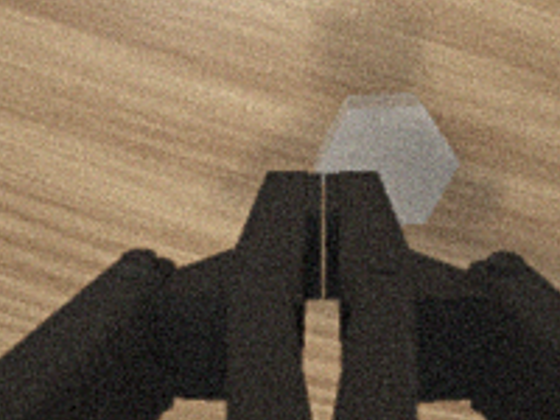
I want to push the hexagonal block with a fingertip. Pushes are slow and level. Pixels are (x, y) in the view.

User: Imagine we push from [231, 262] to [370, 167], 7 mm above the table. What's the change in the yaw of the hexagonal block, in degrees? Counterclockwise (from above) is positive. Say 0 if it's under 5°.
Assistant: 0
